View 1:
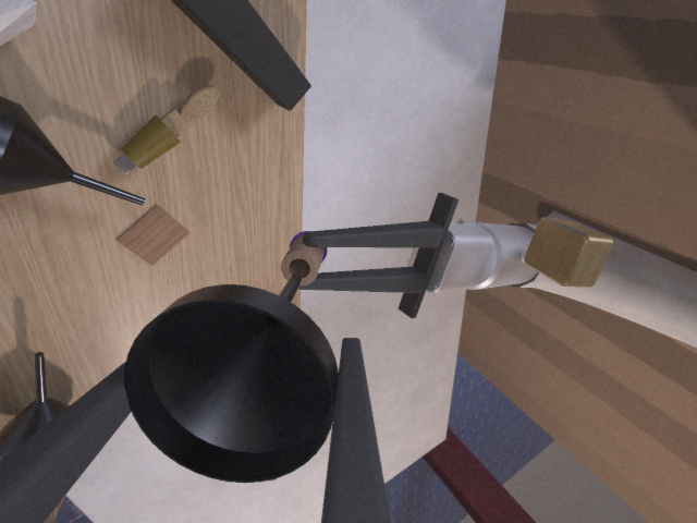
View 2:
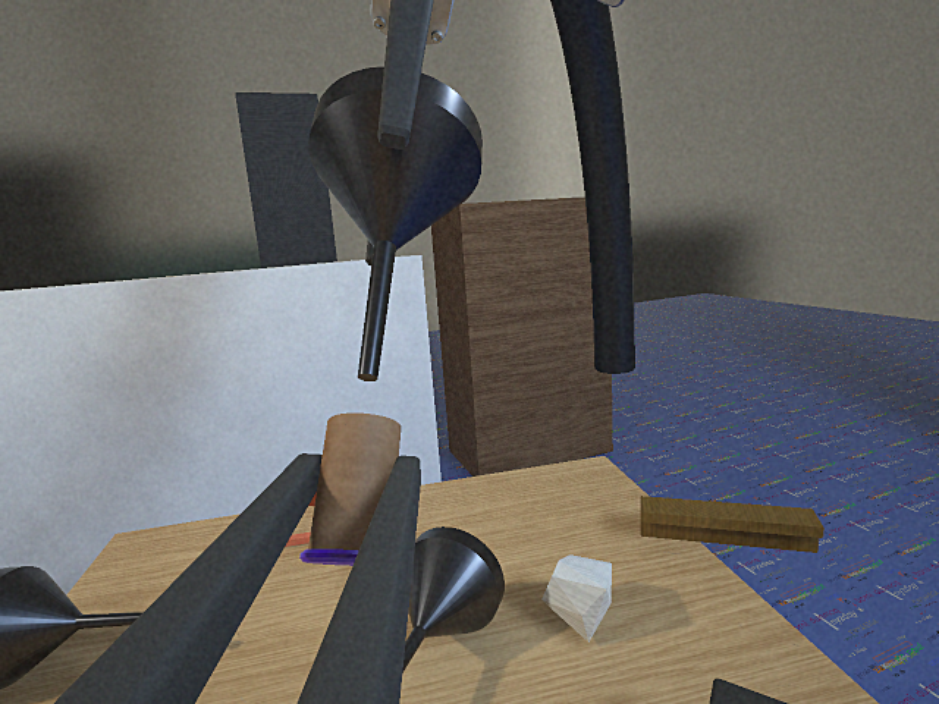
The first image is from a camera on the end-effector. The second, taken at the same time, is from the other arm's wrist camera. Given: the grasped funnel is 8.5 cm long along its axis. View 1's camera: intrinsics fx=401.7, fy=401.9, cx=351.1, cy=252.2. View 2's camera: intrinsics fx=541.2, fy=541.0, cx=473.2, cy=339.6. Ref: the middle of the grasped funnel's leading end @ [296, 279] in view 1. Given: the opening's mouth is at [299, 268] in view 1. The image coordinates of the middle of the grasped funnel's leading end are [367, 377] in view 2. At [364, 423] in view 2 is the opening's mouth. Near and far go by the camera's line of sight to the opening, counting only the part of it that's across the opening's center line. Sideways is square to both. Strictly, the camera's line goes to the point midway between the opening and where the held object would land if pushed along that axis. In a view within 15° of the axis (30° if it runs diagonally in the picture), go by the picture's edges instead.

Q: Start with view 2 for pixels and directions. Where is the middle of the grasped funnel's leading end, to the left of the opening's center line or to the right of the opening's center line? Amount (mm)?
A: Left, 0.7 mm

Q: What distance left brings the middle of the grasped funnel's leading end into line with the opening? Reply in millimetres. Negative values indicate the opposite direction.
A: -0.7

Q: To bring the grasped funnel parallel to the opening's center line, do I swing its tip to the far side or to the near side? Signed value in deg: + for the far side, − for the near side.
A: 2
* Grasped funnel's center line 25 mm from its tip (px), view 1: [283, 302]
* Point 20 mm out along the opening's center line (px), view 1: [292, 284]
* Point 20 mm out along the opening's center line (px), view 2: [373, 350]
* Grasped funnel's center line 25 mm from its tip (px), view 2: [378, 295]
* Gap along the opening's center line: 12.0 mm
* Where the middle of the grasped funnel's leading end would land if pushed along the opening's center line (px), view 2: [362, 422]
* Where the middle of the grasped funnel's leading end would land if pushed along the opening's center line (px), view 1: [300, 270]
